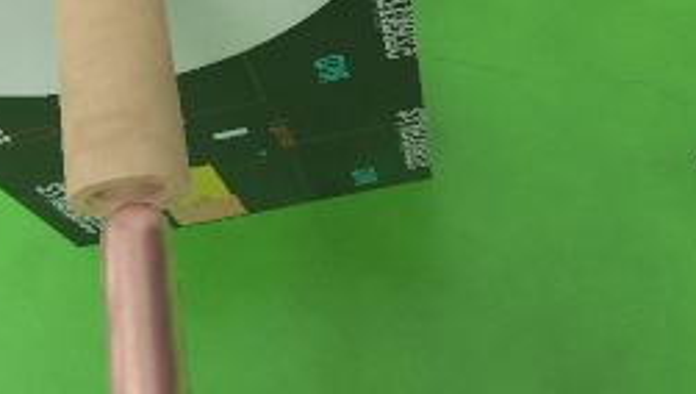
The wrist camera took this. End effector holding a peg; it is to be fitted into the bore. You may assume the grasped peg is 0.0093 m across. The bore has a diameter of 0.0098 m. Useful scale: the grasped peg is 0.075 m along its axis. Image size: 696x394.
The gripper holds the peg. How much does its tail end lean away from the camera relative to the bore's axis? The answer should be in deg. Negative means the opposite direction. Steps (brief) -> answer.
Tip at (133, 203)
10 mm back along its center line: (141, 293)
If it were straight, that would be at (143, 293)
The difference has a component of 0.3 px further from the camera
At about 1.98 px/mm, that's 0.3 / 1.98 = 0.2 mm
Its tail end leans asin(0.2 / 10) = 1° that way, so its tip points nearer to the camera
Answer: 1

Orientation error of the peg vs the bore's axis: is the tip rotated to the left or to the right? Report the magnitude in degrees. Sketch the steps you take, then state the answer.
Tip at (133, 203)
10 mm back along its center line: (141, 293)
If it were straight, that would be at (143, 293)
The difference has a component of 2.3 px to the left
At about 8.38 px/mm, that's 2.3 / 8.38 = 0.3 mm
Its tail end leans asin(0.3 / 10) = 2° that way, so its tip points to the right
Answer: 2° right

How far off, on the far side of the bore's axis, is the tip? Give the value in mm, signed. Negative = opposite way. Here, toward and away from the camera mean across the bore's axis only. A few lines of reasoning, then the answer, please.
Tip at (133, 203), bore at (129, 197)
Gap along the axis ≈ 2.0 mm
Pushed straight in, it lands at (131, 185)
Its miss has a component of 11.4 px nearer to the camera
Scale that way ≈ 2.44 px/mm
Offset = 11.4 / 2.44 = 4.7 mm
Answer: -4.7
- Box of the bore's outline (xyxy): [92, 184, 166, 209]
